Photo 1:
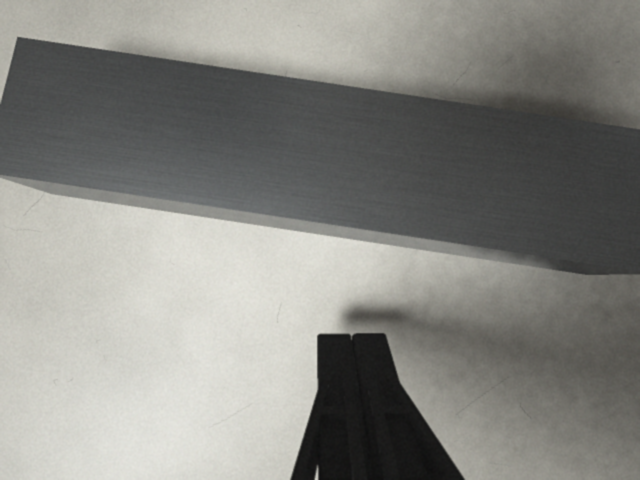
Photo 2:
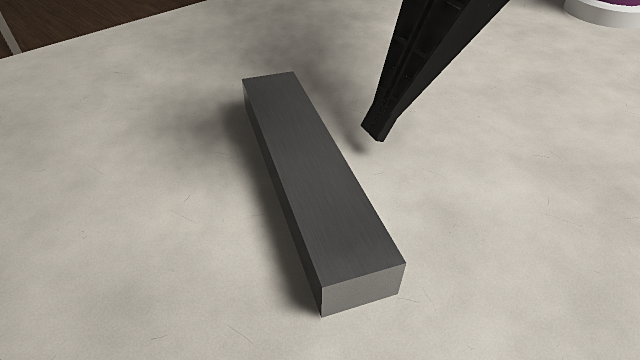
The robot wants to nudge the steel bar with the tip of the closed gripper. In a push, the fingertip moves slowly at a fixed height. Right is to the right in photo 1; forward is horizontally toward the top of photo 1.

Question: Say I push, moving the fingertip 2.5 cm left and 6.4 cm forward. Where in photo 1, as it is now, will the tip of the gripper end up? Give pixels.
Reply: [266, 128]

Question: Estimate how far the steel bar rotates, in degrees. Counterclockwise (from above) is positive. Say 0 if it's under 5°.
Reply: -10
